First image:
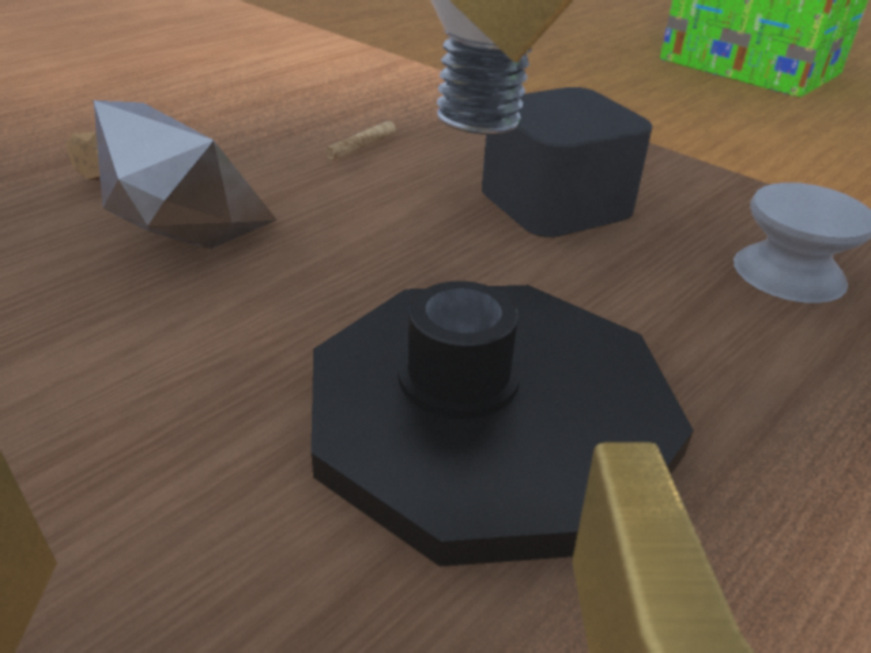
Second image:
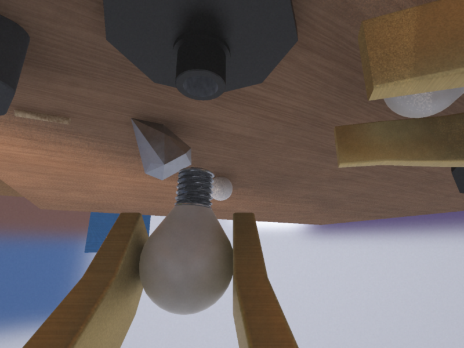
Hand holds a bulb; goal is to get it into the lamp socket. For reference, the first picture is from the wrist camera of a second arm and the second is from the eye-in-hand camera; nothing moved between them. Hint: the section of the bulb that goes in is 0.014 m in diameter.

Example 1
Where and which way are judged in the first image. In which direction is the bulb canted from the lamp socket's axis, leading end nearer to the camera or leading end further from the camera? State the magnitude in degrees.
nearer, 2°
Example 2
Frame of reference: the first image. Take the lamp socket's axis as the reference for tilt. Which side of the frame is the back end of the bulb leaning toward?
Right
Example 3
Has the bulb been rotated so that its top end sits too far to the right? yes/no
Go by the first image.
yes
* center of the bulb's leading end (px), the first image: [477, 120]
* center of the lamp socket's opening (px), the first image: [463, 309]
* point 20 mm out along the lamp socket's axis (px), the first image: [470, 219]
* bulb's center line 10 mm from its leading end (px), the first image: [485, 57]
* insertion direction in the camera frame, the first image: [-0.03, 0.80, 0.61]
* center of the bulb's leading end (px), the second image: [196, 173]
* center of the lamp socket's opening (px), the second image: [200, 86]
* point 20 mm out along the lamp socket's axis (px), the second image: [198, 129]
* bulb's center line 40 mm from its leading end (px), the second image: [185, 286]
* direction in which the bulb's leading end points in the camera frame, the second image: [0.04, -0.94, 0.33]
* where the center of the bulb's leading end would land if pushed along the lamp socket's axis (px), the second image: [200, 87]
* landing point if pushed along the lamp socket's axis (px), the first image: [463, 309]
